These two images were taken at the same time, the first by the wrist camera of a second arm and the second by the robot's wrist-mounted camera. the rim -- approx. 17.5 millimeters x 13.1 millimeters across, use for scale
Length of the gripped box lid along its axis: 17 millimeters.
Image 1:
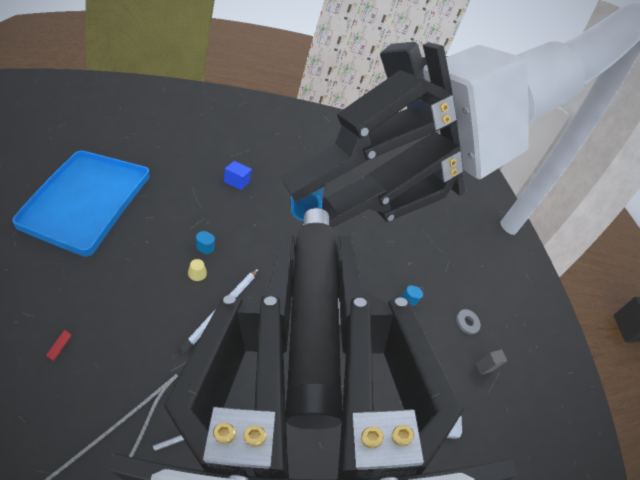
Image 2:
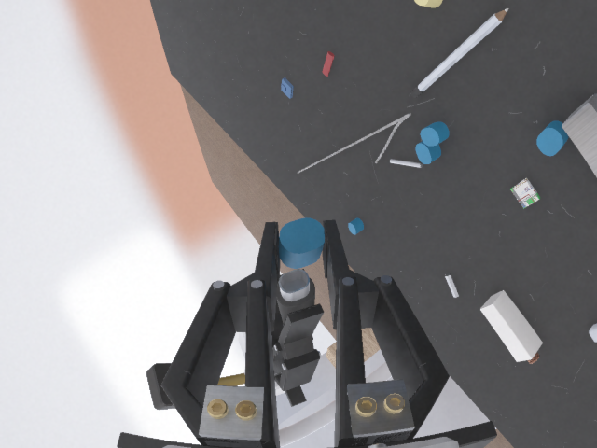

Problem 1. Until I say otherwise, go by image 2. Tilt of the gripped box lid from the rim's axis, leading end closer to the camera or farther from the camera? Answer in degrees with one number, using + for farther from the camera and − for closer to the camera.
+2.3

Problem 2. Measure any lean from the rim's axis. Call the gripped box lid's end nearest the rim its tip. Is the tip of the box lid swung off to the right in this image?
No.

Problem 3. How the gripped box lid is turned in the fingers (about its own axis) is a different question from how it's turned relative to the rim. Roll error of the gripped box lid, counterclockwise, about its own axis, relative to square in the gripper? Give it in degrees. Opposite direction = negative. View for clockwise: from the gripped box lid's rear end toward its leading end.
+21.4

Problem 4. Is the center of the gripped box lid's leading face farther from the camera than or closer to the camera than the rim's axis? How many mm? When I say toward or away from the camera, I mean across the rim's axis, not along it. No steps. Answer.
8.0 mm farther

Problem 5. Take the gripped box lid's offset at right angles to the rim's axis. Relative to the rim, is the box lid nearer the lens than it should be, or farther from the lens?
Farther

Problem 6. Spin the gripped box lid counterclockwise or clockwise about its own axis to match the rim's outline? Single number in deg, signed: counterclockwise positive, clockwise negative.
-0.6
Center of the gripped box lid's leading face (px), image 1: (305, 206)
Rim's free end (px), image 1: (316, 220)
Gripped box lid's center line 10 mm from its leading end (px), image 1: (307, 197)
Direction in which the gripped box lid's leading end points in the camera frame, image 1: [-0.07, 0.66, -0.75]
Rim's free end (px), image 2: (294, 280)
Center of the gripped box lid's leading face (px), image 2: (299, 251)
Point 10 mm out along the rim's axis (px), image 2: (293, 273)
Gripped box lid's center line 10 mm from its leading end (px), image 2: (301, 242)
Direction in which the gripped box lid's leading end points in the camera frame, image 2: [-0.08, 0.53, 0.84]
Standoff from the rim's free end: 18.8 mm
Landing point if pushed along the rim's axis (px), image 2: (300, 267)
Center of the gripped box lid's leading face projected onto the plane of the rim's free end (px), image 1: (304, 229)

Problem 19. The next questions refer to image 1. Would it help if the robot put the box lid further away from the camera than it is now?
No
